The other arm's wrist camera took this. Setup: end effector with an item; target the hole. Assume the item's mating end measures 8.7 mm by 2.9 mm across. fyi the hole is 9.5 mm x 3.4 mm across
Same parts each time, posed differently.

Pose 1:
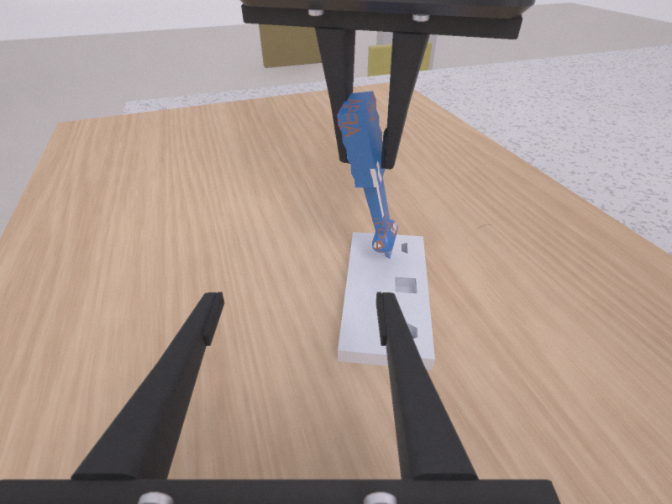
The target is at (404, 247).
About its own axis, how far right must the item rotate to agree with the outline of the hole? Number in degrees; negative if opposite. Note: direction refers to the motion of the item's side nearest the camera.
12

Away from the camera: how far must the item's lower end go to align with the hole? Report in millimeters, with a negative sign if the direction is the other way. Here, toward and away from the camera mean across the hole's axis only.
8.8

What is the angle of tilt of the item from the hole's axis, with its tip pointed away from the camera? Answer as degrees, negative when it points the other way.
8

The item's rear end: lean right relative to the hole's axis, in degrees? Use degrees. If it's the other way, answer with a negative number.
-12

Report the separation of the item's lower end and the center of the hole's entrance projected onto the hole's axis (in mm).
2.5 mm

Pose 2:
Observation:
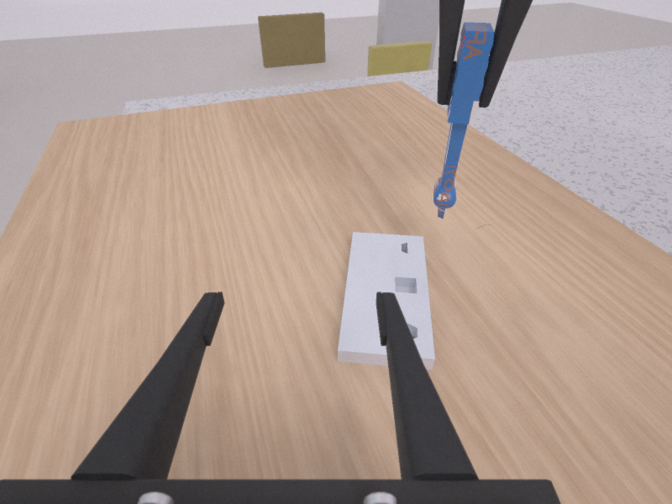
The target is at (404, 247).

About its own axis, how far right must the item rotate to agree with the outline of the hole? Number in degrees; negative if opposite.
6

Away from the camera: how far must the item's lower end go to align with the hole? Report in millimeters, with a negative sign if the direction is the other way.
-5.4

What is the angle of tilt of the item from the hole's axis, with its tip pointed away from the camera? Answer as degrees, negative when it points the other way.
0

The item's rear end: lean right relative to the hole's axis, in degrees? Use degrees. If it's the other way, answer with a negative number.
0

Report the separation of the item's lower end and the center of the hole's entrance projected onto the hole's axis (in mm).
21.3 mm

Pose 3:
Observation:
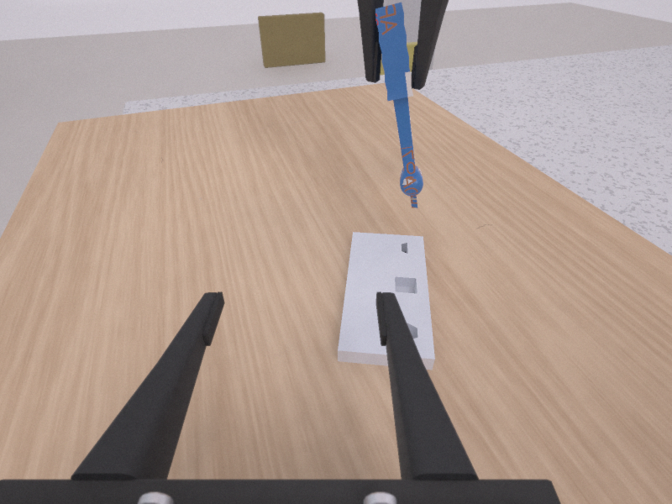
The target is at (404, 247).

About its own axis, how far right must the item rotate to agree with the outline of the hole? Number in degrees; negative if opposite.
1

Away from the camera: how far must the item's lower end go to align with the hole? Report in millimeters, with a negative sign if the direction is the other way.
3.0

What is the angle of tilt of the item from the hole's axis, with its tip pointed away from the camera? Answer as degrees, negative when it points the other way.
-11

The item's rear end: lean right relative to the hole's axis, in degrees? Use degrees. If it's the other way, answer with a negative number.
-15

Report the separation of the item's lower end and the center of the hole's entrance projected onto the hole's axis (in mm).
29.6 mm

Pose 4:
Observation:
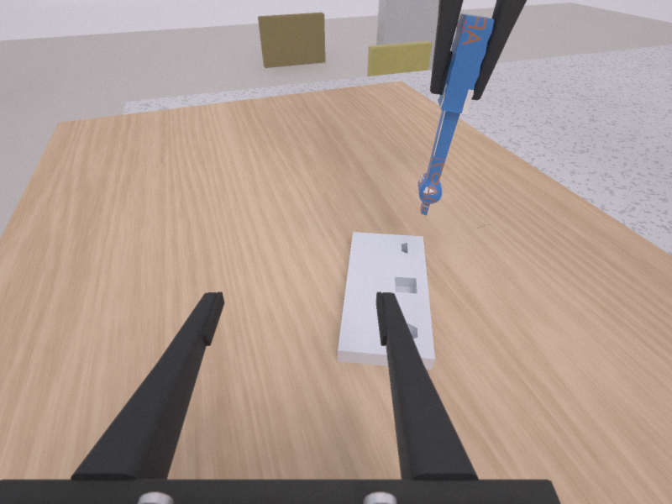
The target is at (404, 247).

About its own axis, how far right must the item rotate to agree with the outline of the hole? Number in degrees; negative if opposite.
2

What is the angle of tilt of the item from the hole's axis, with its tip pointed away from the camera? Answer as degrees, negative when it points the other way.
-7

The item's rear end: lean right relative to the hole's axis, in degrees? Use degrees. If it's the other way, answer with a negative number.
5

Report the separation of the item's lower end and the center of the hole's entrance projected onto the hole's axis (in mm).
24.7 mm

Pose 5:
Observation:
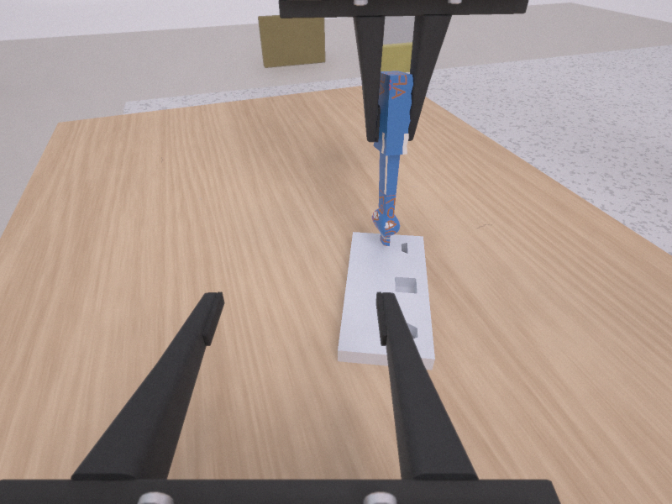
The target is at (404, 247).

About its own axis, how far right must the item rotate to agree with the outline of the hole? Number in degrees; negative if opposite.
-20

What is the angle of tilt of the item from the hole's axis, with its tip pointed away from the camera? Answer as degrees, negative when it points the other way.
-10

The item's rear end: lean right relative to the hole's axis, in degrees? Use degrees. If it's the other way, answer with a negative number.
-2

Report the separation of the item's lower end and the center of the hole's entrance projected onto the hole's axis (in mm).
2.5 mm

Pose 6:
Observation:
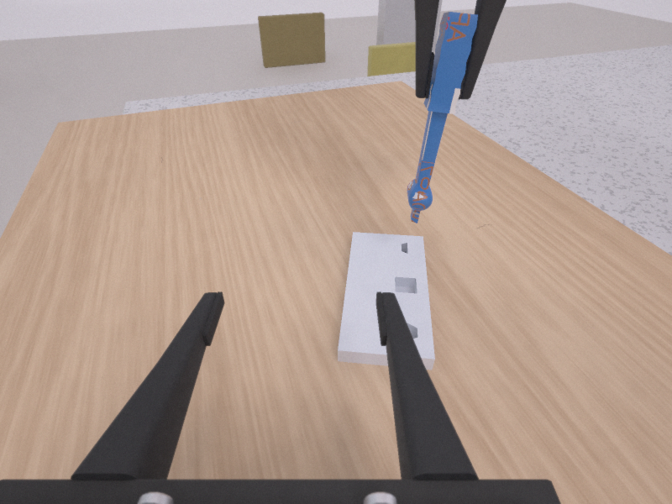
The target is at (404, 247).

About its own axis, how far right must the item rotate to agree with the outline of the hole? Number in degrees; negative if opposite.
0

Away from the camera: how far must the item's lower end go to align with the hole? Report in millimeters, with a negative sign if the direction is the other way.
10.7

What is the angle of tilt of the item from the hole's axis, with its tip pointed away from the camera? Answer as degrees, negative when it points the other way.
-11

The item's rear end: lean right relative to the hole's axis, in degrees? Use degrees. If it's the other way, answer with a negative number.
4

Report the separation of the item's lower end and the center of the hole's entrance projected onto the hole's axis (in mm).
26.8 mm
